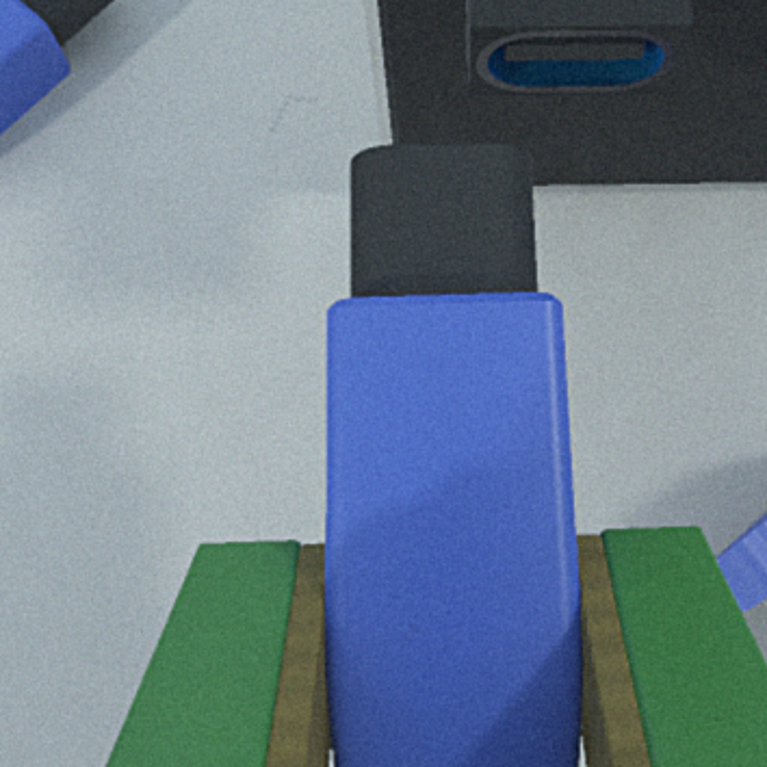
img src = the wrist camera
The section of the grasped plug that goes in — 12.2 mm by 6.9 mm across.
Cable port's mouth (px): [575, 62]
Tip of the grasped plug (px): [440, 157]
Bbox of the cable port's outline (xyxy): [487, 35, 663, 86]
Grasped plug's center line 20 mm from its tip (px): [449, 462]
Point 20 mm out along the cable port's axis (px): [593, 335]
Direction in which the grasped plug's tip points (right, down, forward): [-0.03, -0.95, 0.32]
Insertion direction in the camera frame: [-0.02, -0.90, 0.44]
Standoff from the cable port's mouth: 7.5 mm
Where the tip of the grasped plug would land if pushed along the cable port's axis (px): [439, 61]
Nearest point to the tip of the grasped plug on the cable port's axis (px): [581, 157]

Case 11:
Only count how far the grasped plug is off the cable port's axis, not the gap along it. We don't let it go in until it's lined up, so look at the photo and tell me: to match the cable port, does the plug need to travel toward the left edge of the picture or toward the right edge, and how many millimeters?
Toward the right edge, 9.6 mm

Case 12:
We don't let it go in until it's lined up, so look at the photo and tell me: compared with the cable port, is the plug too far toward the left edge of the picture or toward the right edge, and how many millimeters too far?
Toward the left edge, 9.6 mm

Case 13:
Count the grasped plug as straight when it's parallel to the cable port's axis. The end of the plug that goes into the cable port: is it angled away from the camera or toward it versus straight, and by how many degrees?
Toward the camera, 8°

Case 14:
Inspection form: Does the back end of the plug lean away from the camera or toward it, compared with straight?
The back end leans 8° away from the camera.
